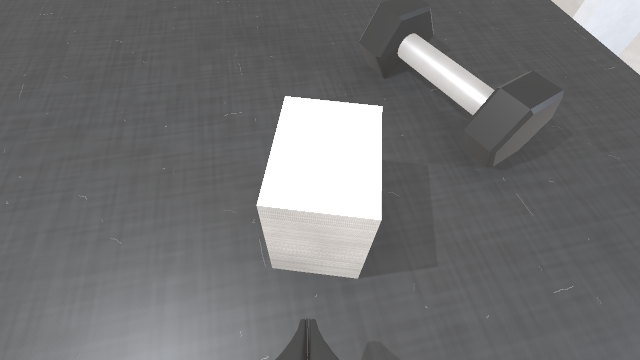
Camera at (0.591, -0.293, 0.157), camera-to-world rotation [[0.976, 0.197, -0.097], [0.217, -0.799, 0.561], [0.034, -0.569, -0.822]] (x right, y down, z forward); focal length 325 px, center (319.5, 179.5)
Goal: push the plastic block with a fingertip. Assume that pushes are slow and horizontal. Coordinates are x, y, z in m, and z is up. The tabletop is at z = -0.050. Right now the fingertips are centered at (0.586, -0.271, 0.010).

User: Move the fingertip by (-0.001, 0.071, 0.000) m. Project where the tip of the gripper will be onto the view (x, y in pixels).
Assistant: (337, 194)

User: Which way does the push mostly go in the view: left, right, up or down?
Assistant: up

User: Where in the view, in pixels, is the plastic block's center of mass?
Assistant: (323, 192)

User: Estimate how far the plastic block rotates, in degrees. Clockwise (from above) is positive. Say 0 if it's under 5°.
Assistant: -11

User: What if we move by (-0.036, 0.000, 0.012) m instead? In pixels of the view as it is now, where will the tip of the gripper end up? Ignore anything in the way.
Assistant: (219, 308)

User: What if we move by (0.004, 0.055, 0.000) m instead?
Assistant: (340, 222)

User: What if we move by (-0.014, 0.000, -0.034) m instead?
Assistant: (280, 341)

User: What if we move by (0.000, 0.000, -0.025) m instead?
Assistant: (307, 345)

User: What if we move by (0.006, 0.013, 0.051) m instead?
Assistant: (336, 265)
